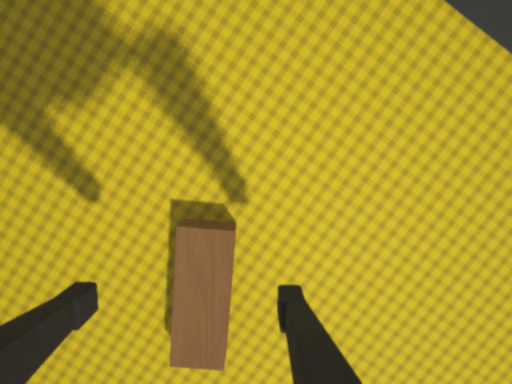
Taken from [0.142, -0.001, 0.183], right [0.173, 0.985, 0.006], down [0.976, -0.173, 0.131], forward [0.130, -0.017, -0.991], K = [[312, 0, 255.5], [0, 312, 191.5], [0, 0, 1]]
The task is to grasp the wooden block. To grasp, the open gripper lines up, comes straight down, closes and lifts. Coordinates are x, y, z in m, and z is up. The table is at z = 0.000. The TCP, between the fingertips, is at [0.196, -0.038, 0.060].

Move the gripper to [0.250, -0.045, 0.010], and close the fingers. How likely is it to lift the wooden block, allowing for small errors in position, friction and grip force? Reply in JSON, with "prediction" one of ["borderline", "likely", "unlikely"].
{"prediction": "likely"}

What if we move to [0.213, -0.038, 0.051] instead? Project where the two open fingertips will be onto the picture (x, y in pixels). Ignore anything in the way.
[117, 320] and [281, 322]

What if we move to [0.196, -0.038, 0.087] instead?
[58, 333] and [283, 336]

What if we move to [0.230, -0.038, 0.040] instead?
[134, 340] and [285, 342]

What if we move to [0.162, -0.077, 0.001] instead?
[71, 206] and [196, 209]

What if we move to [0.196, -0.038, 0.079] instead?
[72, 320] and [281, 323]

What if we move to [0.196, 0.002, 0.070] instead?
[190, 290] and [383, 293]

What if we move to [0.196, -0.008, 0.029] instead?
[185, 258] and [329, 260]
